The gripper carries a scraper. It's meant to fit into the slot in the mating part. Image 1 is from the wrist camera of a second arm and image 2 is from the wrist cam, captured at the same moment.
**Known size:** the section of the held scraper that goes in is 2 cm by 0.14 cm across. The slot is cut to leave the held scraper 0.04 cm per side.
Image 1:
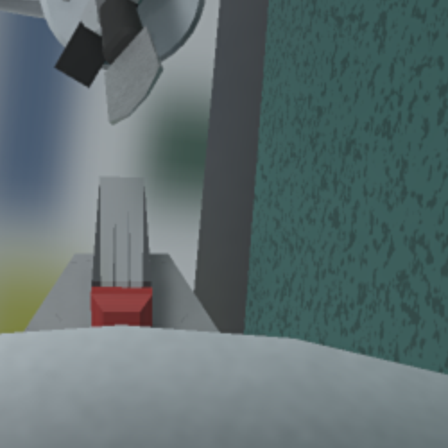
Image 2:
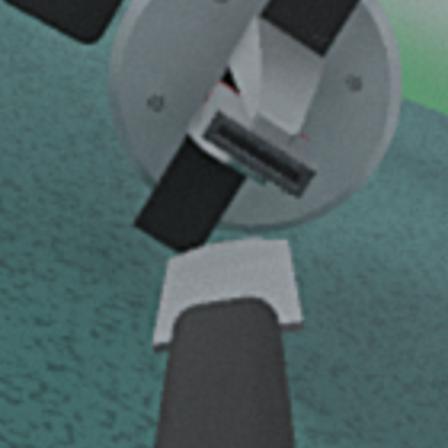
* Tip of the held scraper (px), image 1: (137, 105)
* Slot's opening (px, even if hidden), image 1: (121, 246)
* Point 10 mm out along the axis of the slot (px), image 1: (121, 222)
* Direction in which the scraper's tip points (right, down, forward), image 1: [0.04, 0.43, -0.90]
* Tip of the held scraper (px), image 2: (229, 243)
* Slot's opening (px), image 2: (259, 155)
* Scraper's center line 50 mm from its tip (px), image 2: (228, 322)
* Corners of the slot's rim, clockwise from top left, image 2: (221, 125), (301, 176), (296, 184), (216, 134)
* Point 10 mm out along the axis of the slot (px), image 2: (260, 165)
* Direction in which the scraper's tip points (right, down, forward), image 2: [-0.01, -0.35, 0.94]
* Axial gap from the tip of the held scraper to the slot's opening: 69.3 mm
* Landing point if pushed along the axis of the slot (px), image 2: (228, 157)
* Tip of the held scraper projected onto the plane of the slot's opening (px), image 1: (145, 217)
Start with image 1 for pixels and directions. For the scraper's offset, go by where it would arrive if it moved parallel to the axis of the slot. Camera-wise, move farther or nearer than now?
Farther
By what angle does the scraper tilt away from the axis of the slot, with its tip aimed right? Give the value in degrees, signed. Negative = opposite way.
3
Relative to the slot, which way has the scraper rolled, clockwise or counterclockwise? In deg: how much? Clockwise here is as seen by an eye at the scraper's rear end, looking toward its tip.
Counterclockwise, 41 deg
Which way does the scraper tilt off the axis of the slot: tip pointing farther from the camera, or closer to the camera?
Farther
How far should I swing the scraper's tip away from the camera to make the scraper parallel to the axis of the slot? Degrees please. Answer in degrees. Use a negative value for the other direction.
-2
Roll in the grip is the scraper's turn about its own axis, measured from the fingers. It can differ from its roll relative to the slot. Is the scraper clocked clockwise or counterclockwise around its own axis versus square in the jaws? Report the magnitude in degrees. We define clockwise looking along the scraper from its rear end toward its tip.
Counterclockwise, 11 deg
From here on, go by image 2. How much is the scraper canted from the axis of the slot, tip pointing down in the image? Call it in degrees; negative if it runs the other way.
3
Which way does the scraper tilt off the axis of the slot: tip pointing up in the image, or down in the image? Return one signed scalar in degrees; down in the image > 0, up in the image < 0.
3
